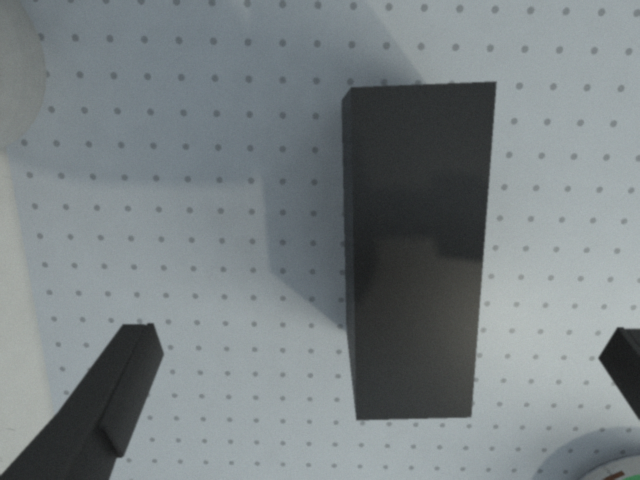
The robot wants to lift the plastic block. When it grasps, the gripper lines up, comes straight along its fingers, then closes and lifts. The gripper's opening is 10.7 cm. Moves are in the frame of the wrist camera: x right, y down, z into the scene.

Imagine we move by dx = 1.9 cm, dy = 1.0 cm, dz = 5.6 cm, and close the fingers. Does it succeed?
Yes
